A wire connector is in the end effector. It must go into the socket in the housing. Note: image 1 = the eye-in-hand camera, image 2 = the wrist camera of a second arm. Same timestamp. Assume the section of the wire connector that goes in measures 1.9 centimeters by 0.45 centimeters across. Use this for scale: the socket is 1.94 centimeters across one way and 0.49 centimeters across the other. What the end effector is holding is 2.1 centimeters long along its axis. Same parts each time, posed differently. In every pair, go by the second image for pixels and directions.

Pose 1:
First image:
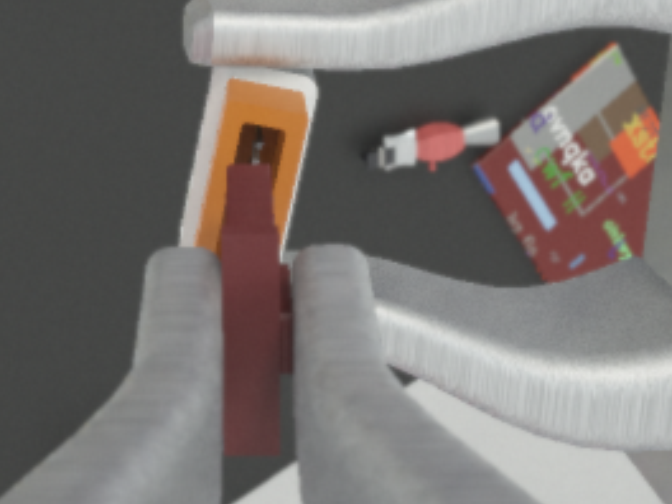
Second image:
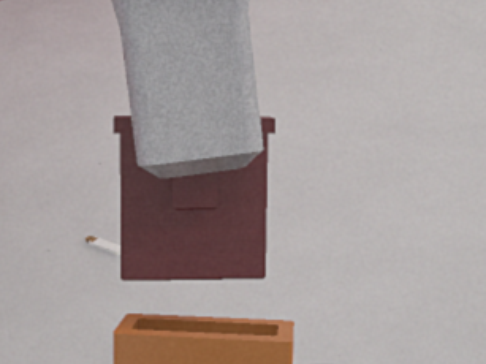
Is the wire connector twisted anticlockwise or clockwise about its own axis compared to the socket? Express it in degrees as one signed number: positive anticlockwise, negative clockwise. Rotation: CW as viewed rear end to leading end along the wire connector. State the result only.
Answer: 12

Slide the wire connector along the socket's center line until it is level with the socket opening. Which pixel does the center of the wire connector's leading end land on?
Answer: (192,327)

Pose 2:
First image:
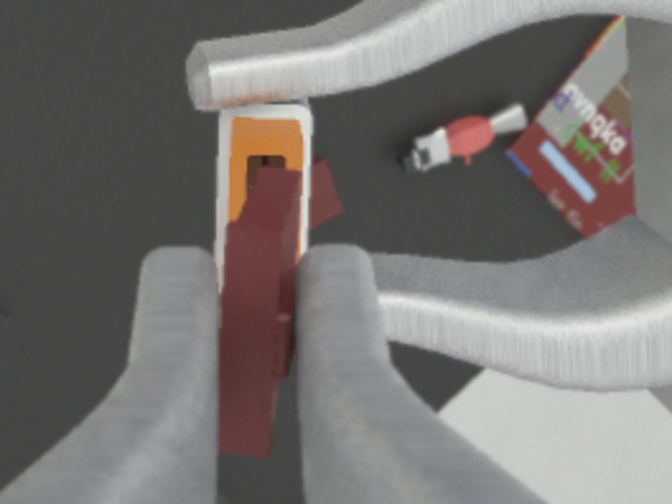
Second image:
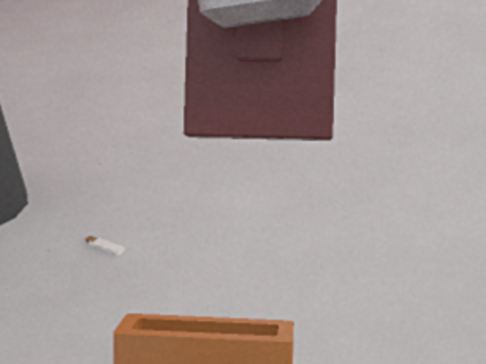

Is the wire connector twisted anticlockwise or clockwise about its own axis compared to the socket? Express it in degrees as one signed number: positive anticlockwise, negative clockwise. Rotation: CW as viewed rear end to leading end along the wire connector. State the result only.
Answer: -2

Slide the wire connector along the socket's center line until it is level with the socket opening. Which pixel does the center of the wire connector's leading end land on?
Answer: (255,330)

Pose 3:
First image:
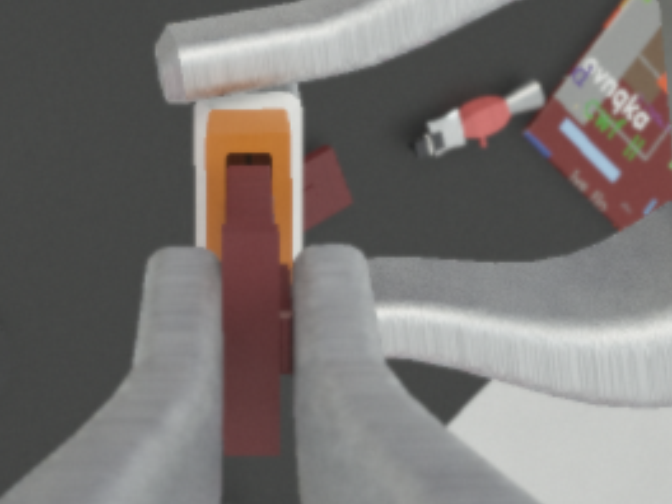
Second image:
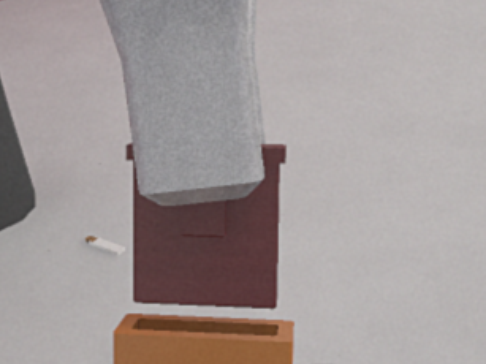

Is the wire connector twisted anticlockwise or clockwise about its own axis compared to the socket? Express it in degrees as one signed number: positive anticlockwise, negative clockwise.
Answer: 0

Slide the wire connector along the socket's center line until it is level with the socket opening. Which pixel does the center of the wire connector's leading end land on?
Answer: (205,326)

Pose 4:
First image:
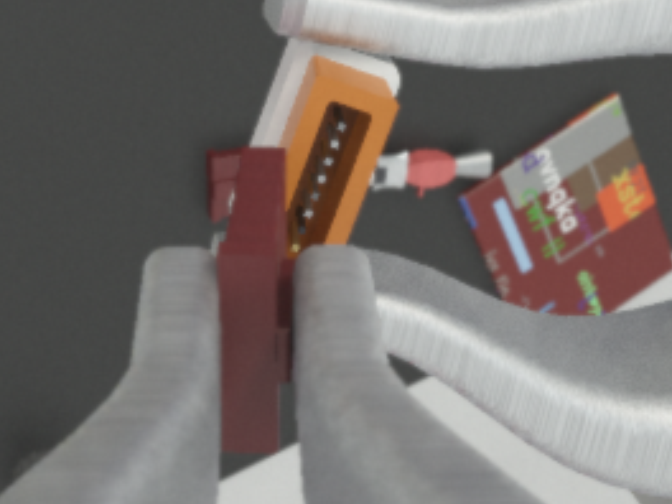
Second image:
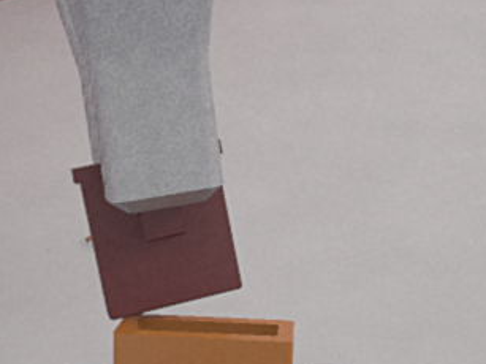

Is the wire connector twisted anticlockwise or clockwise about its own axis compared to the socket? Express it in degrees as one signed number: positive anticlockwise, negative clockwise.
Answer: 20

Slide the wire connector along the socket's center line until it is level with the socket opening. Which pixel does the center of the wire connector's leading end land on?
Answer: (175,315)
